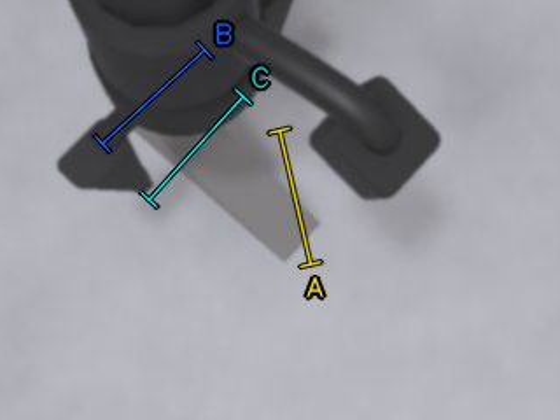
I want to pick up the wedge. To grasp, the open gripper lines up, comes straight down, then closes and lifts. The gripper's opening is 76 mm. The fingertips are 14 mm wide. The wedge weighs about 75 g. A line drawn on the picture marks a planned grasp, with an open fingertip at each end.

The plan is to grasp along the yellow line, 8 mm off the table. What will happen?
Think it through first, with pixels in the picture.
Open fingertips: (279, 130) and (310, 264)
Way in: clear.
The fingers overlap it by 5 mm from their tips.
They meet a corner or a slope.
That's too steep for friction to hold.
Answer: It slips out of the fingers as they lift.
